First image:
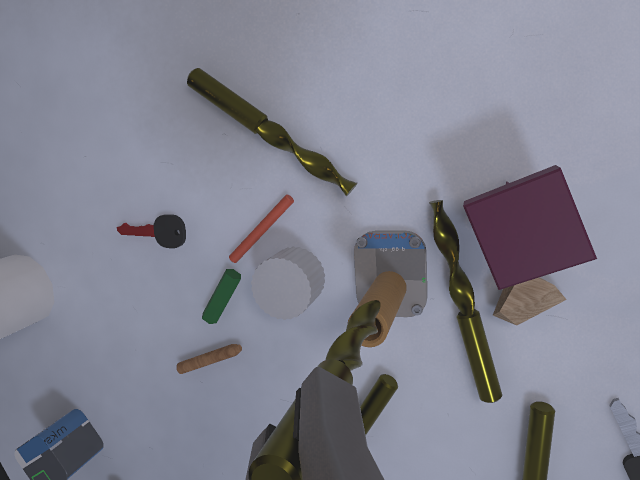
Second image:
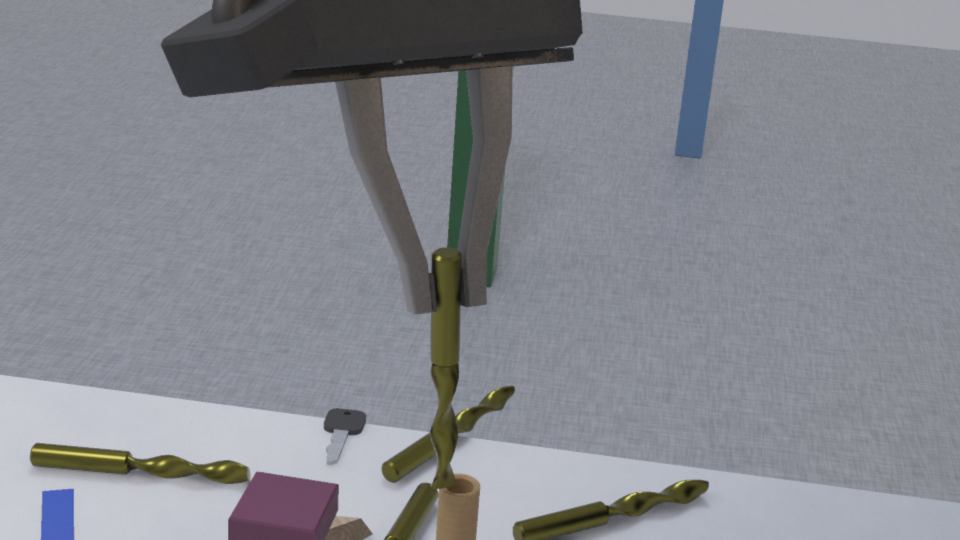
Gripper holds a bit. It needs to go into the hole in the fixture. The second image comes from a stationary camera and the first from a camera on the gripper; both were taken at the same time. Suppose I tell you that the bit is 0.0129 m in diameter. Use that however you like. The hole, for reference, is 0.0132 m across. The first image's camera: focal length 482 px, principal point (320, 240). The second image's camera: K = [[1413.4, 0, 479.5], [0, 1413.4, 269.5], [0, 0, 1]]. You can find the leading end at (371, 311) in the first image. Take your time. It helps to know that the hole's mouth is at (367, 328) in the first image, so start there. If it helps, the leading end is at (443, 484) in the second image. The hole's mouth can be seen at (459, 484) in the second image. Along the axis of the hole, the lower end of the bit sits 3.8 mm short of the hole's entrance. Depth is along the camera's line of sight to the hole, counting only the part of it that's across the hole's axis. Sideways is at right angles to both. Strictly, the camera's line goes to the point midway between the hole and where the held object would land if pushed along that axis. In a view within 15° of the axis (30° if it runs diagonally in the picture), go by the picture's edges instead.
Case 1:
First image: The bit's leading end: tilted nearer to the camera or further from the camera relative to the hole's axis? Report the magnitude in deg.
3° further

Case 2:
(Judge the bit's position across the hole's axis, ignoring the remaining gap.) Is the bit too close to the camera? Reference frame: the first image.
Yes.
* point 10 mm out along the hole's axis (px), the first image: (362, 337)
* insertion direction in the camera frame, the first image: [0.31, -0.22, 0.93]
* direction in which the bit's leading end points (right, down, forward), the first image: [0.28, -0.18, 0.94]
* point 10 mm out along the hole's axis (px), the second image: (461, 466)
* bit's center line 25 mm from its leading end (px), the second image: (443, 438)
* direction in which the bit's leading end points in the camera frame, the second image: [-0.02, 0.90, 0.44]
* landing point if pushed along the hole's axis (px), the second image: (442, 491)
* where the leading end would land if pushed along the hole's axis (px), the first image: (373, 308)

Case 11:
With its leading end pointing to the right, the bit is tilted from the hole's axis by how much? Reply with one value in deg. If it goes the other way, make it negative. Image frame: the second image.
2
